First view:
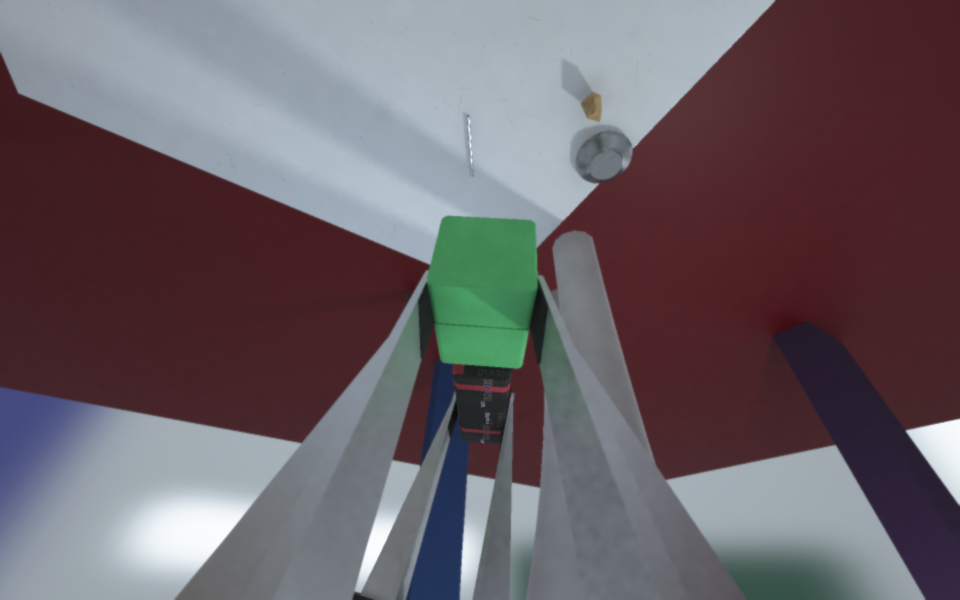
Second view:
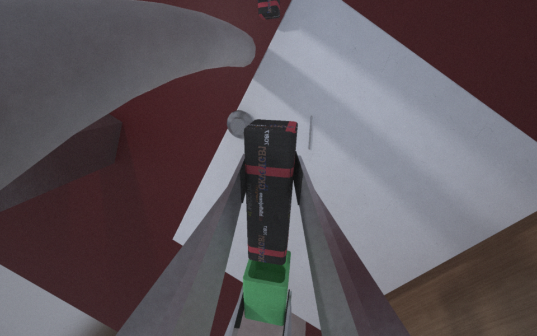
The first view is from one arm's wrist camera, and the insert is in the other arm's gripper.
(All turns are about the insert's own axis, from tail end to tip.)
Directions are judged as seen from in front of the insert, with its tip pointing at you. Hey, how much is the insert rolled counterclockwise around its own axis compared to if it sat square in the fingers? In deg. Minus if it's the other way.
8
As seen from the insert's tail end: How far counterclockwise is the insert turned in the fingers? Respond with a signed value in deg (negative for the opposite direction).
-8
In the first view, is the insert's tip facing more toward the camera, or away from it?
Toward
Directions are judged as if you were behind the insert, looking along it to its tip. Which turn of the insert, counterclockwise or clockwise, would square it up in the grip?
Counterclockwise
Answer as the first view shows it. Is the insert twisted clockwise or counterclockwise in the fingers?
Counterclockwise
